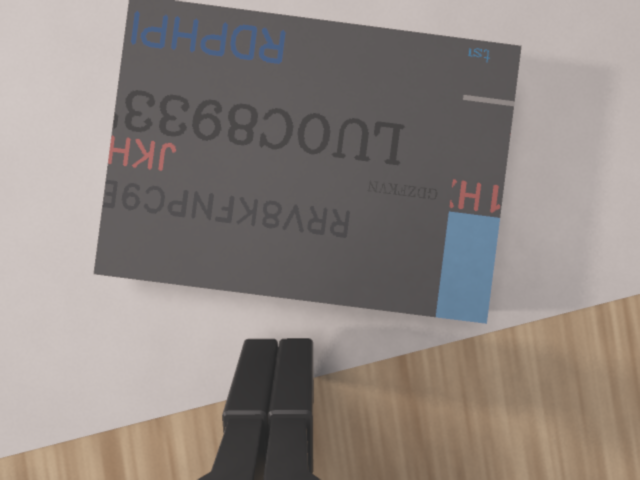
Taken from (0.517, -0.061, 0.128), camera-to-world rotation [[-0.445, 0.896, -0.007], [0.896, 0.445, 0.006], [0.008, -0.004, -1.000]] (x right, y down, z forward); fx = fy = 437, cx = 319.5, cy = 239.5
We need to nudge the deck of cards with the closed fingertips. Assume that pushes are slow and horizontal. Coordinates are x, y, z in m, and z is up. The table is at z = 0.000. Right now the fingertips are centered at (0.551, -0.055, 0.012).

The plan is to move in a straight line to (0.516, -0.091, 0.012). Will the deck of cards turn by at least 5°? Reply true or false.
true
